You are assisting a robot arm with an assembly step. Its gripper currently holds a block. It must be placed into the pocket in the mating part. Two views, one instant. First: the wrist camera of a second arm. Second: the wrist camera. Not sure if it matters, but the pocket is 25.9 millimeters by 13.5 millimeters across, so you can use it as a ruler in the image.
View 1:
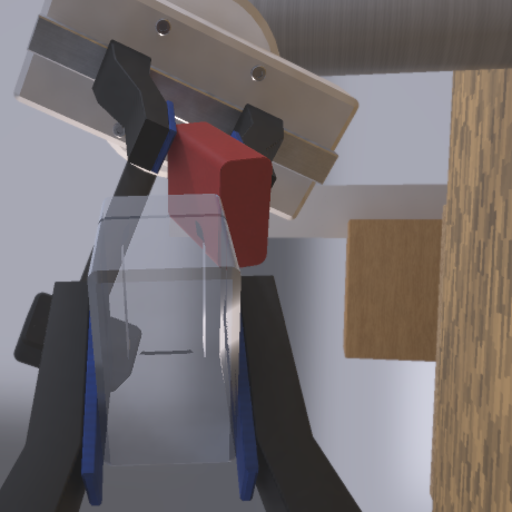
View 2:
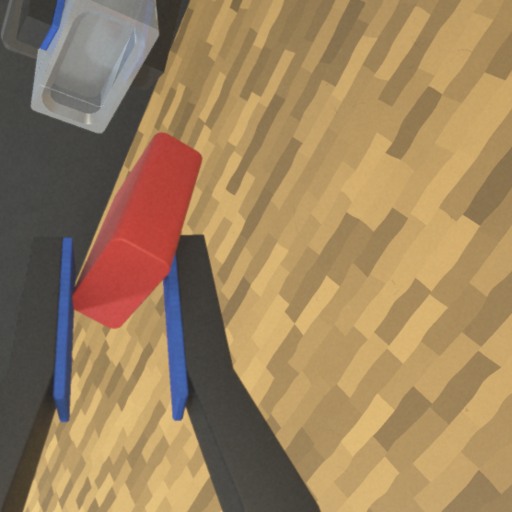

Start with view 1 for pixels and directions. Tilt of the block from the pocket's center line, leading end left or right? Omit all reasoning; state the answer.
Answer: Right

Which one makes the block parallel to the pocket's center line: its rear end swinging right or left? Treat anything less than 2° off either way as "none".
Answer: Right

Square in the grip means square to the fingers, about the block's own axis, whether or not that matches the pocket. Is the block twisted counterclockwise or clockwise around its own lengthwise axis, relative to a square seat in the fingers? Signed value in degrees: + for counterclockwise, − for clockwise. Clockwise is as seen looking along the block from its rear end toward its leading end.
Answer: -26

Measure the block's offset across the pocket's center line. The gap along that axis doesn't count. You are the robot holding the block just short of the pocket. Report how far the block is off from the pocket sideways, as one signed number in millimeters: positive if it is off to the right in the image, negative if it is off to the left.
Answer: +17.4 mm

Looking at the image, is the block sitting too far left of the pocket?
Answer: No

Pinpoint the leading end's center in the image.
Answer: (244, 215)

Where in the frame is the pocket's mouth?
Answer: (164, 282)

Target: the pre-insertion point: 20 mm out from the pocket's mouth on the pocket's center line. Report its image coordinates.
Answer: (163, 240)

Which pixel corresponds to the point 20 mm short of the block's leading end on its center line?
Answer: (209, 187)

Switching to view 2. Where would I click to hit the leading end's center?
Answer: (156, 179)

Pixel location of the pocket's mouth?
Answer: (91, 72)

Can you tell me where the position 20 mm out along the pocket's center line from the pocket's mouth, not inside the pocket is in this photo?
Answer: (89, 128)

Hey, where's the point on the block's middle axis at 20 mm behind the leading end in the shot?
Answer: (133, 239)

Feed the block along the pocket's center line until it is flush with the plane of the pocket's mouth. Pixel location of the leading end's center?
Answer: (150, 105)

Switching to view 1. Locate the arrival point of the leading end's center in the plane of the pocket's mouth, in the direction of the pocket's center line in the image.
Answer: (262, 267)

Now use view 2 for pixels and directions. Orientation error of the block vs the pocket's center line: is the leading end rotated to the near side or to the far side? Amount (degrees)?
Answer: 8° to the far side

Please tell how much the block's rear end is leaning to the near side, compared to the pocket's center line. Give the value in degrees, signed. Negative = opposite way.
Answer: +8
